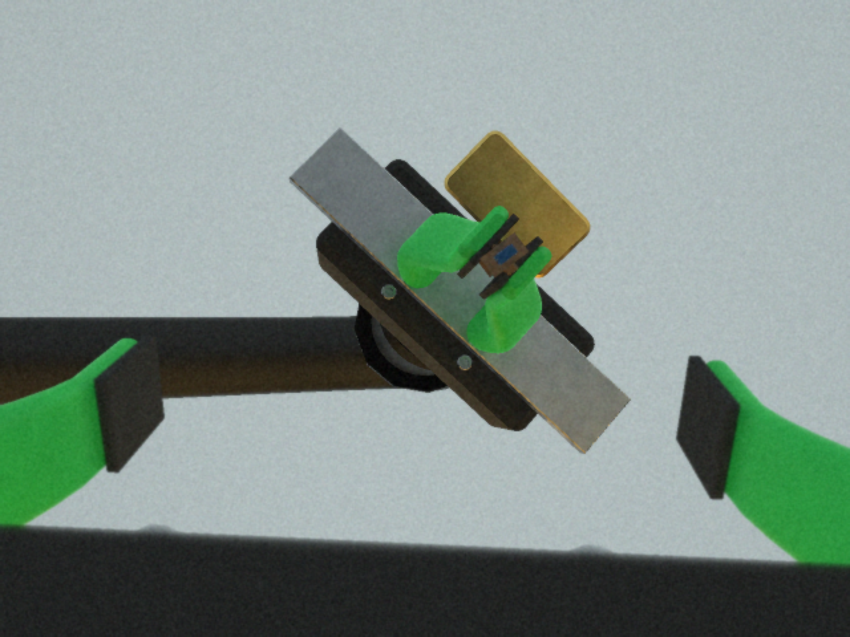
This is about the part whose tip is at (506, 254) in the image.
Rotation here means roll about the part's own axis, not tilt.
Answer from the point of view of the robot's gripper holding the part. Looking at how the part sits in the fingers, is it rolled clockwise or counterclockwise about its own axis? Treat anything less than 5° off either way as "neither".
counterclockwise
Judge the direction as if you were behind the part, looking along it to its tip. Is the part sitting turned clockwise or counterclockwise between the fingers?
counterclockwise
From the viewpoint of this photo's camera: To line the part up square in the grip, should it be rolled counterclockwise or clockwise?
counterclockwise
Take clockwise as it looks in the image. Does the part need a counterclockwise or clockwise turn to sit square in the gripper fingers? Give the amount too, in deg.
counterclockwise, 10°
